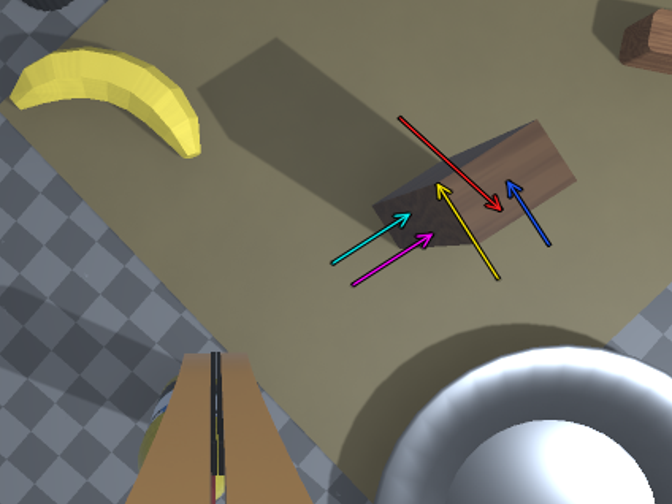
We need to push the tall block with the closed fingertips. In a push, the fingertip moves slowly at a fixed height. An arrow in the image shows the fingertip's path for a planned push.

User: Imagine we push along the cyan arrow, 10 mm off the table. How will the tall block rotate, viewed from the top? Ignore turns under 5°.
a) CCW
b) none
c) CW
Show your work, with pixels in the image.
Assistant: The push goes from [332, 263] to [408, 214].
In the image, it goes mostly right.
The center of mass is at [456, 195]. Projected to the push's height, it's at [426, 203].
The push's line passes through the center of mass.
Pushing right, through the center of mass, slides it with almost no turn.
Answer: b
